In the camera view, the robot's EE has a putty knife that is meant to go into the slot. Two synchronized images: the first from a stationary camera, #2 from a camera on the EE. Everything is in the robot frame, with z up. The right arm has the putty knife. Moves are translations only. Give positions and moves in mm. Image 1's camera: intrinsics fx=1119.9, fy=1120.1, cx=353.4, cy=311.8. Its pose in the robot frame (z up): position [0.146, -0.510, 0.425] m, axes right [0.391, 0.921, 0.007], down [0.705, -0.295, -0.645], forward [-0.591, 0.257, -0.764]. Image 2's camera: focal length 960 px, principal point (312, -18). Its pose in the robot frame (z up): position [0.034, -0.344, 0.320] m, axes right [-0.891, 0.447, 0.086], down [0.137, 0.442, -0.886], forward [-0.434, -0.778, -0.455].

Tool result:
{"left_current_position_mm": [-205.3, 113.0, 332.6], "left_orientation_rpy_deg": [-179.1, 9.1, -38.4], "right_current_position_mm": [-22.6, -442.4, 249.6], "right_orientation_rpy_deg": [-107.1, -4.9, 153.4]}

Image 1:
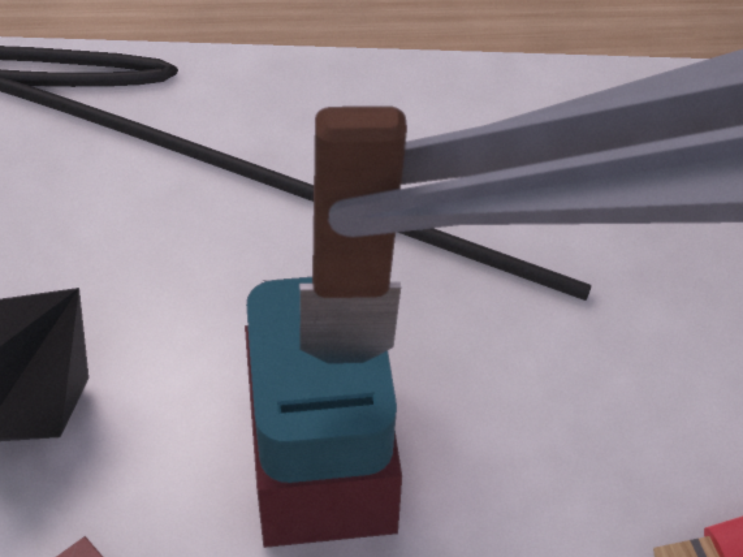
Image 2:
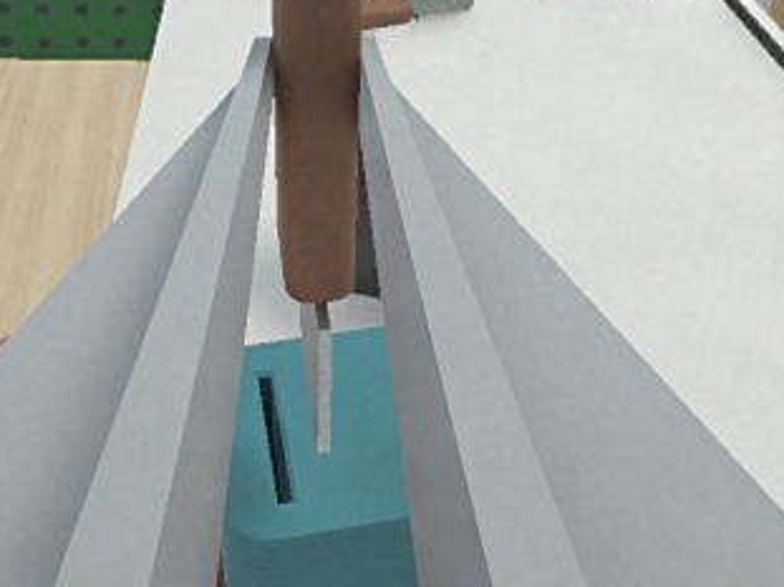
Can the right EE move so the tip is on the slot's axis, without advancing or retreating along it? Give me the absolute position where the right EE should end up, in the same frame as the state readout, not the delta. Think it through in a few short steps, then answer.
Now at [-22.6, -442.4, 249.6]
Move by [4.2, -7.3, -0.5]
x: -22.6 + 4.2 = -18.4
y: -442.4 - 7.3 = -449.7
z: 249.6 - 0.5 = 249.1
So: [-18.4, -449.7, 249.1]
